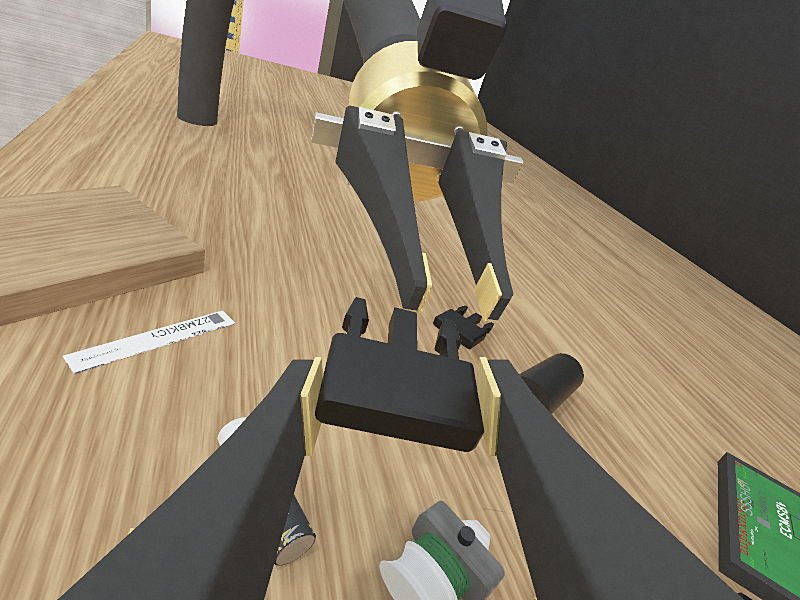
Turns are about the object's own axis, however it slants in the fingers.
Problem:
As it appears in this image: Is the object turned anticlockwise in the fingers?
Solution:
No
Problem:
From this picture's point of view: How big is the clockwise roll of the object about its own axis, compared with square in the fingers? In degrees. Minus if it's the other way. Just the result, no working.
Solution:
16
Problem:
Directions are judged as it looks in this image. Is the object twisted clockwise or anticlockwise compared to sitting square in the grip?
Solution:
Clockwise
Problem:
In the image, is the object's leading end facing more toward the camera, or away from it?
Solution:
Away
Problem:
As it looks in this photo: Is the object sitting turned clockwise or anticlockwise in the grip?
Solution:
Clockwise
